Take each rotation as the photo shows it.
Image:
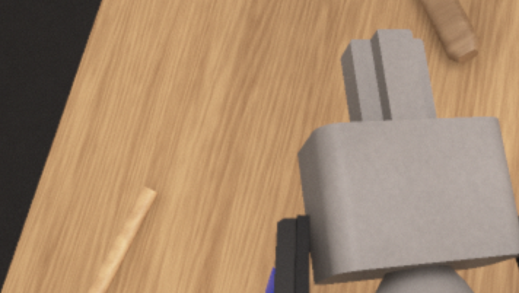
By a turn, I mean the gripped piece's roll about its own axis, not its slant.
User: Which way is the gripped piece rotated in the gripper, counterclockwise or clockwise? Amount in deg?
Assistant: clockwise, 13°
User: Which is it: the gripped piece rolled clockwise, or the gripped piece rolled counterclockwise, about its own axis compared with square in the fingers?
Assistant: clockwise
